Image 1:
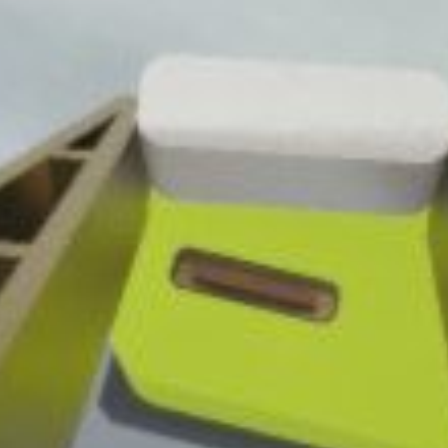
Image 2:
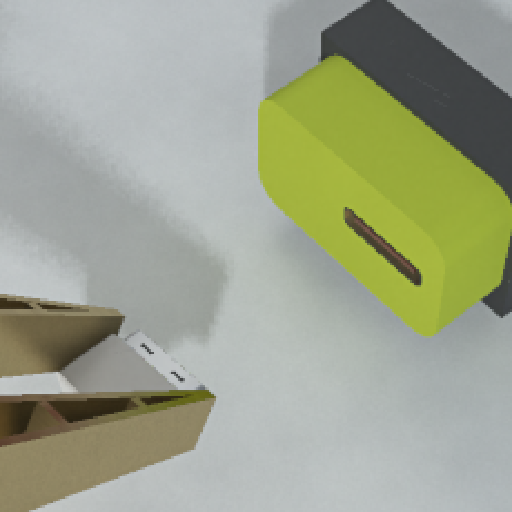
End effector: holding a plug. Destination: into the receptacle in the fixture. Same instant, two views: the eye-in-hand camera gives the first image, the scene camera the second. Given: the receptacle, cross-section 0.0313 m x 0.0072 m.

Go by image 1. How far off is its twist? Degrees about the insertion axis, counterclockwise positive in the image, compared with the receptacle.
+10

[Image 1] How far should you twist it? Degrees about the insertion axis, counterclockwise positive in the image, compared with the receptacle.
-10

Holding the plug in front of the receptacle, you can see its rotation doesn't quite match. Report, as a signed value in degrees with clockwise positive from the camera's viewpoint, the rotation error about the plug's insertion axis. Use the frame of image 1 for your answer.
-10 degrees

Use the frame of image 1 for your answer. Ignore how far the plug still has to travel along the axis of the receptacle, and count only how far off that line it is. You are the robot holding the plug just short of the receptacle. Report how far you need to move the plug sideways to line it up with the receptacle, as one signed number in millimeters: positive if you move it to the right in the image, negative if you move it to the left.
-4.9 mm

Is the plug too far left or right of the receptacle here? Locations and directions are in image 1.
right

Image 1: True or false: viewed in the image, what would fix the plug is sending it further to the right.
False

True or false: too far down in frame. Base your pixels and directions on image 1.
True
